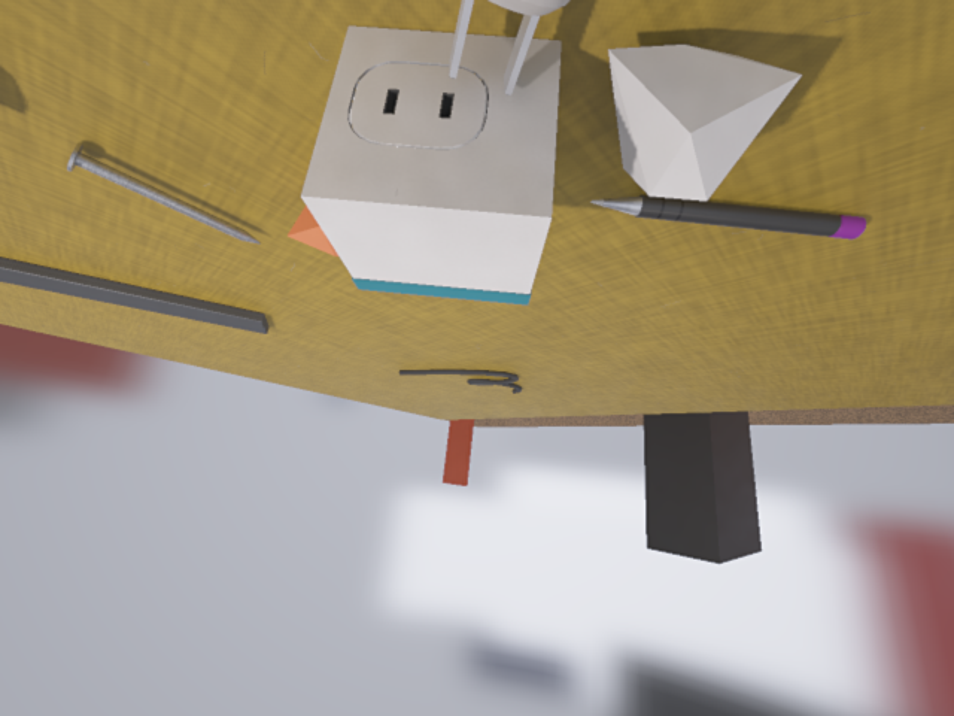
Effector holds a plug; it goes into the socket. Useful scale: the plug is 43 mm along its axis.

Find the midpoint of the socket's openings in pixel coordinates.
(418, 103)
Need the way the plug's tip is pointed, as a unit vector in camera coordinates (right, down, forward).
[-0.29, 0.41, 0.87]
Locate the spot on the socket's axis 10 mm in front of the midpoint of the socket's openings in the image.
(411, 57)
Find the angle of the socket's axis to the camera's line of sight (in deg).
51 degrees
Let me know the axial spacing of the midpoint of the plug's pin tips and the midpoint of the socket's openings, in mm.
2.5 mm
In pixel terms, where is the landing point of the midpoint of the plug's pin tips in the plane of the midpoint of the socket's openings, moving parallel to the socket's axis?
(480, 89)
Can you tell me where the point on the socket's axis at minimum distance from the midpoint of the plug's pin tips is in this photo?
(417, 92)
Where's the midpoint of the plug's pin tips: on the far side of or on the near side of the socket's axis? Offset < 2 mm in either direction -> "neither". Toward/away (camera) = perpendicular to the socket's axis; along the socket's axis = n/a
far side
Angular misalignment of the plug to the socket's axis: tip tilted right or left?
left
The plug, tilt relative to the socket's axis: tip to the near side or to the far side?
near side
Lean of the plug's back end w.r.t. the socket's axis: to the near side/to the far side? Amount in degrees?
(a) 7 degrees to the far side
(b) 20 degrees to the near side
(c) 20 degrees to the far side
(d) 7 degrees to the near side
a
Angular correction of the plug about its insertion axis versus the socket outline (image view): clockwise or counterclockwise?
clockwise
